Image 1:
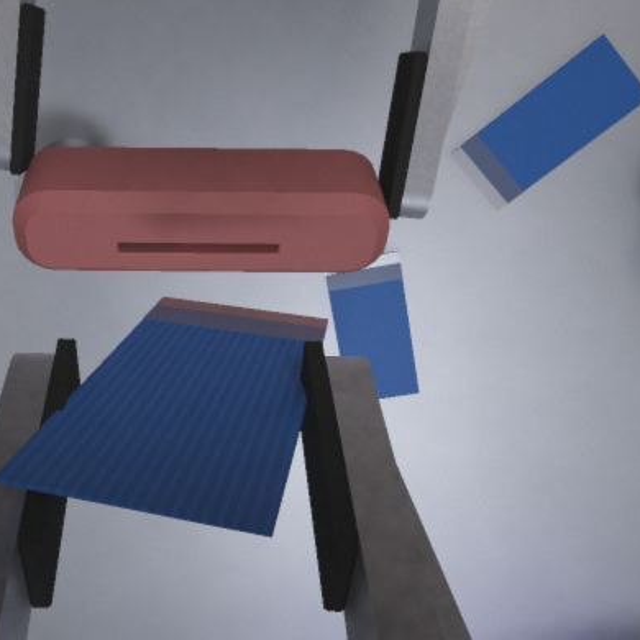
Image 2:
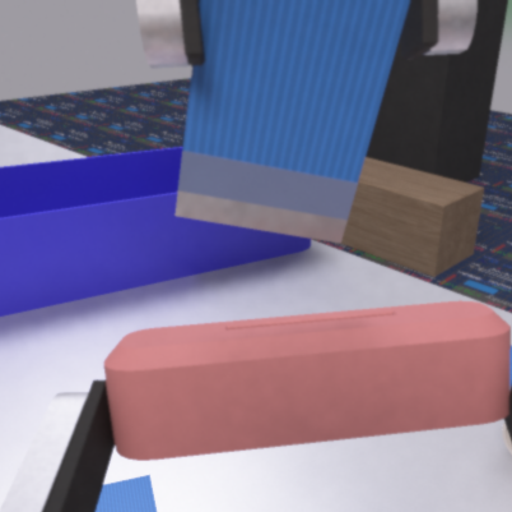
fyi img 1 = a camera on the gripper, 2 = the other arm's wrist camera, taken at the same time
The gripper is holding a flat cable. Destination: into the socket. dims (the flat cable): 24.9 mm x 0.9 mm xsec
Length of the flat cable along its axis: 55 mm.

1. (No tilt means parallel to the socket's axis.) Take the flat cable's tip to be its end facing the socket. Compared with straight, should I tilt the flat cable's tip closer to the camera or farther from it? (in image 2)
Closer to the camera.
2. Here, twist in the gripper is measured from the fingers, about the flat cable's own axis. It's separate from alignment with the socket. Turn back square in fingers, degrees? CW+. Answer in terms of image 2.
-3°
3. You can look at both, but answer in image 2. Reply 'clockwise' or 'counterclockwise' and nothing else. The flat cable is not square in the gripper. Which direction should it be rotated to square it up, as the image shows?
counterclockwise
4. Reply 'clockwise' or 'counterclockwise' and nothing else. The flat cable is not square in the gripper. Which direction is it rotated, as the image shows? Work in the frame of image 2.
clockwise
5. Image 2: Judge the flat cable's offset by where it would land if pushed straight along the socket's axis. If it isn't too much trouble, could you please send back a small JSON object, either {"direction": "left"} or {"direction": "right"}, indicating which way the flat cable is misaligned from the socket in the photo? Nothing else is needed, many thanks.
{"direction": "left"}
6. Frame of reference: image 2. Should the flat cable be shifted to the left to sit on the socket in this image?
No
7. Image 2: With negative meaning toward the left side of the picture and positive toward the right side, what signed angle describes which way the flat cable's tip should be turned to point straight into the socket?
+15°
